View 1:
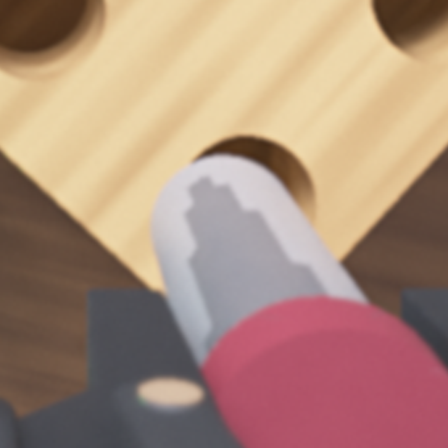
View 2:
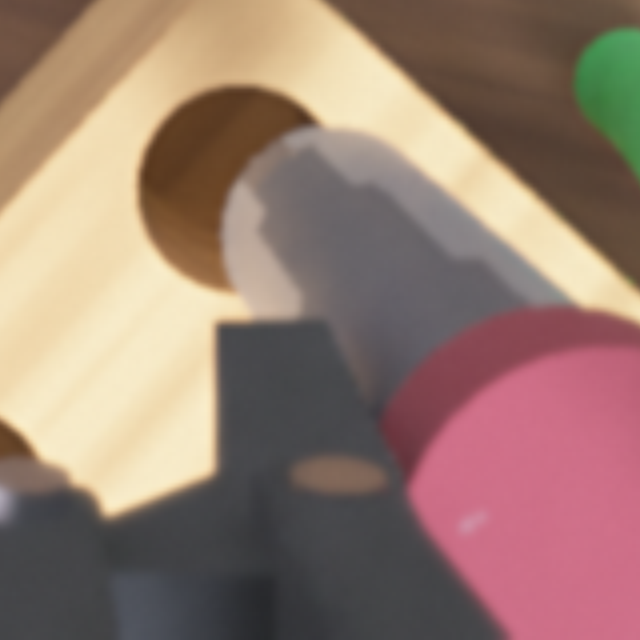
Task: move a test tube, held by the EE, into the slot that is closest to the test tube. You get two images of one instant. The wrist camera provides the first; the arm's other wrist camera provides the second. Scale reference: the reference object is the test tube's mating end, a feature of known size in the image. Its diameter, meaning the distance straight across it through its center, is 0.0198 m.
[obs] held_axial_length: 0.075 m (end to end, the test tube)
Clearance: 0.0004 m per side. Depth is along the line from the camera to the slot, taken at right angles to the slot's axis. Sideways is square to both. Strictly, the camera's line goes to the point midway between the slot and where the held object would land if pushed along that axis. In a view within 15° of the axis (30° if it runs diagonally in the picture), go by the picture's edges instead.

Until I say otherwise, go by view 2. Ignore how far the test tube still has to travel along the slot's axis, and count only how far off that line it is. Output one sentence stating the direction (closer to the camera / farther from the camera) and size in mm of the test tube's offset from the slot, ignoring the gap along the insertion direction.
The test tube is 3.3 mm farther from the camera.

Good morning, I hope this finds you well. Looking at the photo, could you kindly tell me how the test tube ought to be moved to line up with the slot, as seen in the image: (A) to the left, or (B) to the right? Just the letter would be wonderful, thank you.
A

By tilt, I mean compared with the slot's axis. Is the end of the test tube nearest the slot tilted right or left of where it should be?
left
